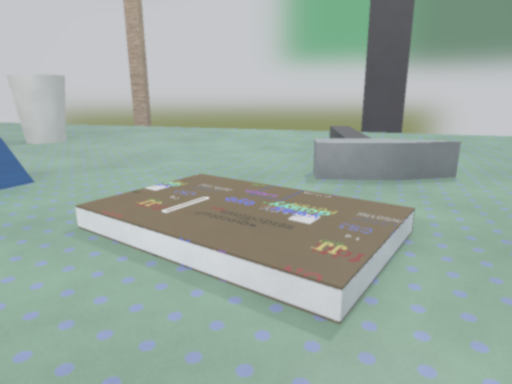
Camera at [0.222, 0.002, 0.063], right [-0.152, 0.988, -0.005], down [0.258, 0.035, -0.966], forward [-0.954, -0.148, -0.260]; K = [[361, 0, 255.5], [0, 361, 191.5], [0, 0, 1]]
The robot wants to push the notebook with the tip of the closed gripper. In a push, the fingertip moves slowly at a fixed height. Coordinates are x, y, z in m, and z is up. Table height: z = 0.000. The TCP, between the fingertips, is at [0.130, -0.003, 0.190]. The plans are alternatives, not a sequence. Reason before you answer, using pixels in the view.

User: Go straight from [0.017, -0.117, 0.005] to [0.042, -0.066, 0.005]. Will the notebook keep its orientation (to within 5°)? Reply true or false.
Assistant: Center of mass: [242, 218]
Path: [119, 191] to [183, 206]
The line of the push goes through the center of mass.
That leaves almost no lever to turn it.
Answer: true

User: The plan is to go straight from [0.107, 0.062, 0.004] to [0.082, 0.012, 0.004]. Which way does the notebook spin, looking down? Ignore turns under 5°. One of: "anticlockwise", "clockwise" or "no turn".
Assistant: Center of mass: [242, 218]
Path: [495, 283] to [333, 243]
Looking along the push, its line passes 0.001 m left of the center of mass.
That leaves almost no lever to turn it.
Answer: no turn

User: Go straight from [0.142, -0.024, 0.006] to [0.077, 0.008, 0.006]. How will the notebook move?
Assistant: Center of mass: [242, 218]
Path: [203, 319] to [322, 234]
Looking along the push, its line passes 0.042 m right of the center of mass.
Pushing on the right turns it counterclockwise.
Answer: It slides, and turns counterclockwise by about 30° (seen from above).

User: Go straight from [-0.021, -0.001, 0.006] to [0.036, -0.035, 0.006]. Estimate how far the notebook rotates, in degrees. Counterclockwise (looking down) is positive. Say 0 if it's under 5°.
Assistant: Center of mass: [242, 218]
Path: [306, 181] to [241, 203]
Looking along the push, its line passes 0.017 m right of the center of mass.
Pushing on the right turns it counterclockwise.
Answer: 10

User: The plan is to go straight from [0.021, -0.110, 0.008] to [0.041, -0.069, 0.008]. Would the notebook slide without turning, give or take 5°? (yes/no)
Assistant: Center of mass: [242, 218]
Path: [127, 189] to [178, 200]
The line of the push goes through the center of mass.
That leaves almost no lever to turn it.
Answer: yes

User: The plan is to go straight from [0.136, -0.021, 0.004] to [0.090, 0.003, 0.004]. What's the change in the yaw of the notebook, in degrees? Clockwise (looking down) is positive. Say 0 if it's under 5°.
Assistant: Center of mass: [242, 218]
Path: [223, 314] to [309, 250]
Looking along the push, its line passes 0.043 m right of the center of mass.
Pushing on the right turns it counterclockwise.
Answer: -23

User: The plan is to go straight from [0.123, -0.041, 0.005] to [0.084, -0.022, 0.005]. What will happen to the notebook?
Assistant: Center of mass: [242, 218]
Path: [169, 283] to [250, 239]
Looking along the push, its line passes 0.018 m right of the center of mass.
Pushing on the right turns it counterclockwise.
Answer: It slides, and turns counterclockwise by about 10° (seen from above).
